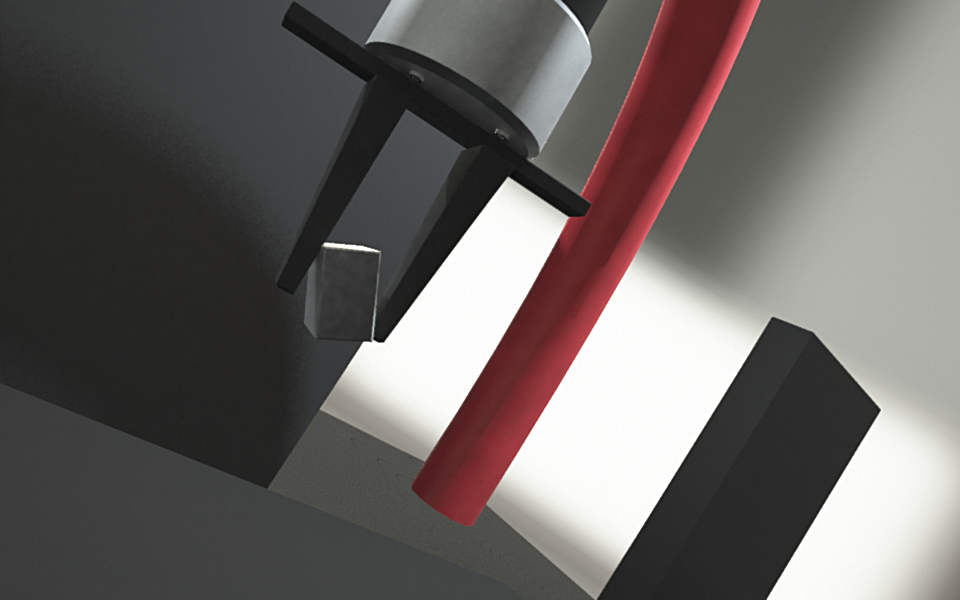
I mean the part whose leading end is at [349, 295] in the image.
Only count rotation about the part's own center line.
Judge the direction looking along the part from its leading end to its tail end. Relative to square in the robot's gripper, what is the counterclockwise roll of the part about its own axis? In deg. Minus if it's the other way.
25

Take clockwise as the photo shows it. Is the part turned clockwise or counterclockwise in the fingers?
counterclockwise

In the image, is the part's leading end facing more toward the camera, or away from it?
toward

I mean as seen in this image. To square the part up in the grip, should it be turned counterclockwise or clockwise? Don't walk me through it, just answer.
clockwise

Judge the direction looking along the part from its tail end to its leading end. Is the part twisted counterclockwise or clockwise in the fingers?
clockwise
